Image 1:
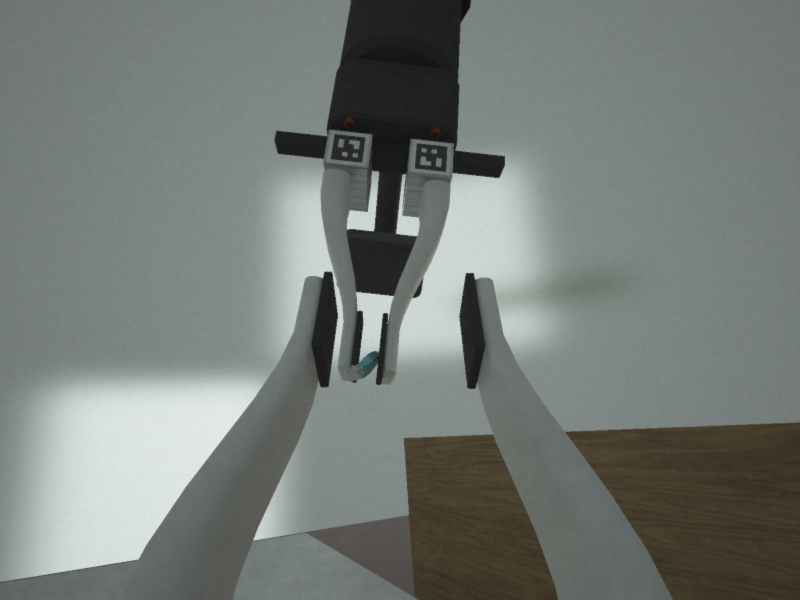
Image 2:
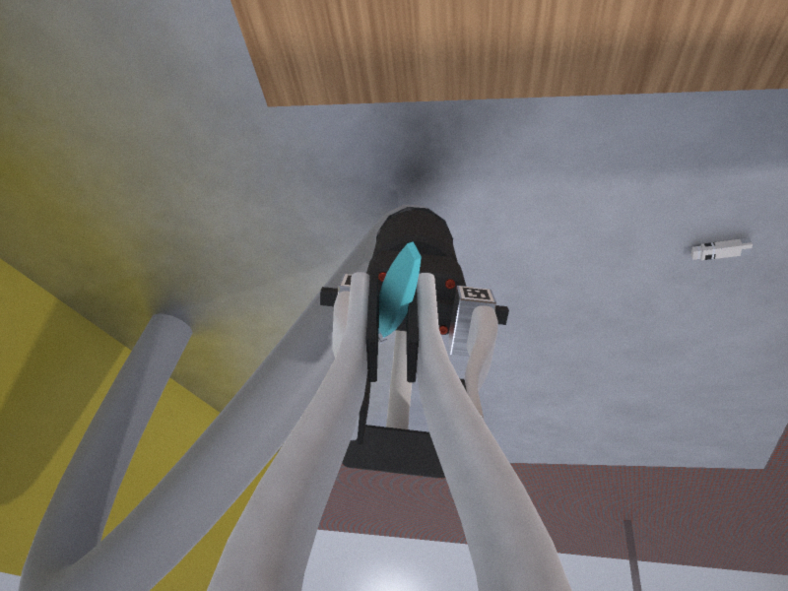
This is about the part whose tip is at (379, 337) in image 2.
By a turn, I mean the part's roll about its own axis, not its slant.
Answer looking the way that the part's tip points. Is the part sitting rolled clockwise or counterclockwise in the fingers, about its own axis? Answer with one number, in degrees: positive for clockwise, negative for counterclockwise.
-26

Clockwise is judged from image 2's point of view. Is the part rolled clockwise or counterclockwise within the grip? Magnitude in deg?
Counterclockwise, 26 deg

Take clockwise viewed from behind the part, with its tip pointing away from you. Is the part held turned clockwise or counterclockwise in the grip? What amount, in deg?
Counterclockwise, 26 deg

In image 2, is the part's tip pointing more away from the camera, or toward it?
Away

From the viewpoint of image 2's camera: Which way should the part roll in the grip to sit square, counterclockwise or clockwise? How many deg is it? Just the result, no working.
Clockwise, 26 deg
